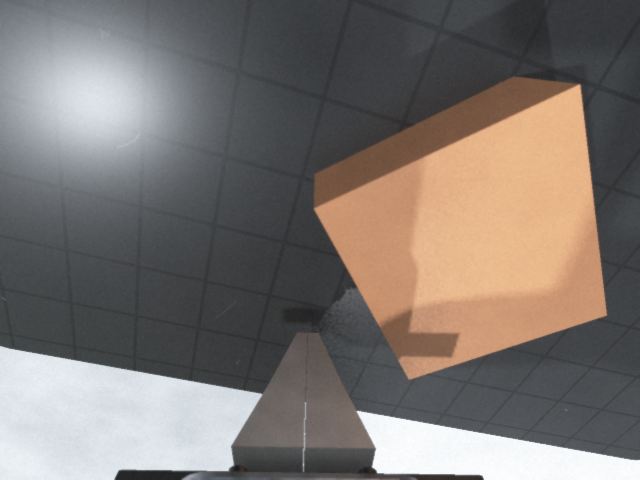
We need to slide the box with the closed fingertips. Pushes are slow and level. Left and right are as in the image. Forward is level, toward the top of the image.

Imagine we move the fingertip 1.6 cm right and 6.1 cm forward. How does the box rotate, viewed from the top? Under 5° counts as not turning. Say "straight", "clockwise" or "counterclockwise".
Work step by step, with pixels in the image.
The push goes from (307, 340) to (351, 210).
In the image, it goes mostly up.
The center of mass is at (456, 242). Projected to the push's height, it's at (450, 234).
The push's line passes left of the center of mass.
Pushing up, left of the center of mass, turns it clockwise.
Answer: clockwise

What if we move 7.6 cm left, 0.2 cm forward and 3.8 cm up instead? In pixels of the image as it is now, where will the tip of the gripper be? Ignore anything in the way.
(77, 422)

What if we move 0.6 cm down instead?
(307, 330)

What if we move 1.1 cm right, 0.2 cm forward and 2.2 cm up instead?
(336, 378)

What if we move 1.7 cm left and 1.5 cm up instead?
(264, 368)
